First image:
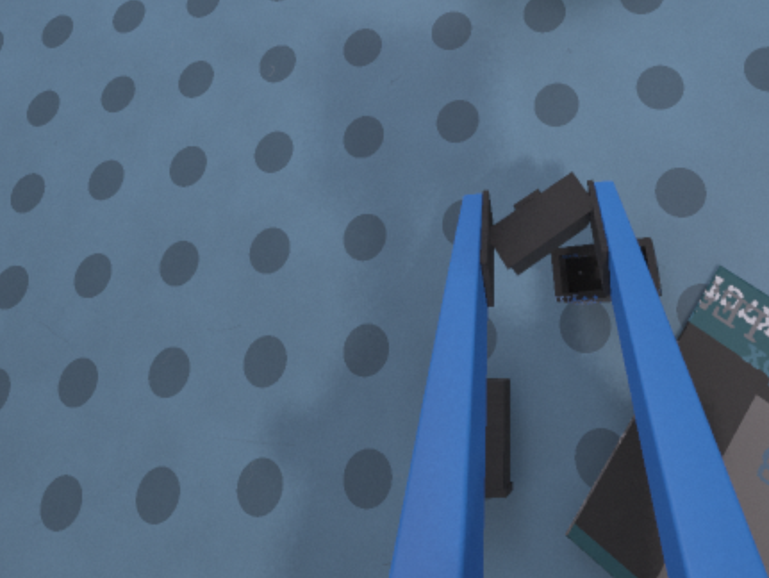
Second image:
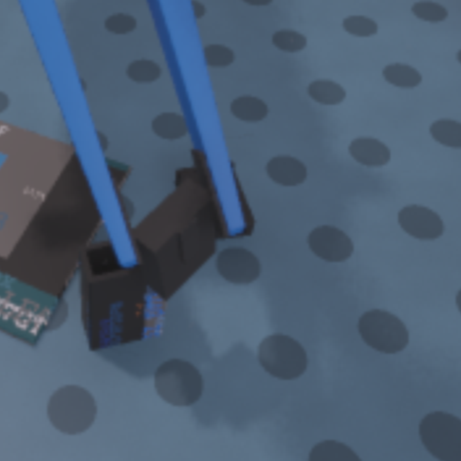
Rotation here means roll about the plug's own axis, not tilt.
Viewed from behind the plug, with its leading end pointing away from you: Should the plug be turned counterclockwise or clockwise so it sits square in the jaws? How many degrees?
29 deg clockwise

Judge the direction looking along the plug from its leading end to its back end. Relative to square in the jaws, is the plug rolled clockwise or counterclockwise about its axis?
clockwise

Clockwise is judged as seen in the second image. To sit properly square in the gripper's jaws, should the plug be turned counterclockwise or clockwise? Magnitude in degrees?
29 deg clockwise

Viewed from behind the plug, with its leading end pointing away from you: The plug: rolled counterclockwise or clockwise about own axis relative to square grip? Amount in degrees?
29 deg counterclockwise
